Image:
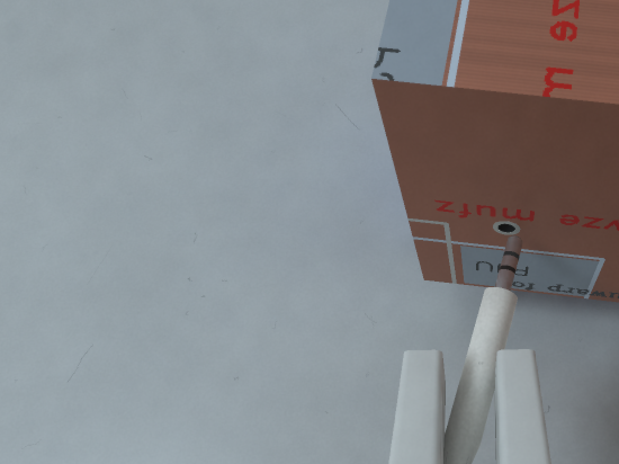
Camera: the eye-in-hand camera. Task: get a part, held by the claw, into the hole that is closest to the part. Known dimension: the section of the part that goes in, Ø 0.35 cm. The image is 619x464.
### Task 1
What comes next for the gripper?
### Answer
Swing the part's rear end 7 degrees to the right, pivoting on its tip. Move the part 2.4 mm to the left and 1.1 mm toward the viewer. Then guide it straight in.
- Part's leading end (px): [516, 238]
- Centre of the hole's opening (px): [506, 228]
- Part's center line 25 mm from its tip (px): [488, 342]
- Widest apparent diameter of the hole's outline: 18 px
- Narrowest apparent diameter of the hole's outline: 9 px
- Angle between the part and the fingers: 17 degrees
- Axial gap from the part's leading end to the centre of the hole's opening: 1.7 mm
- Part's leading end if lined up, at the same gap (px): [505, 235]
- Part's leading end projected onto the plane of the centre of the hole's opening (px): [516, 231]
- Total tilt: 7 degrees
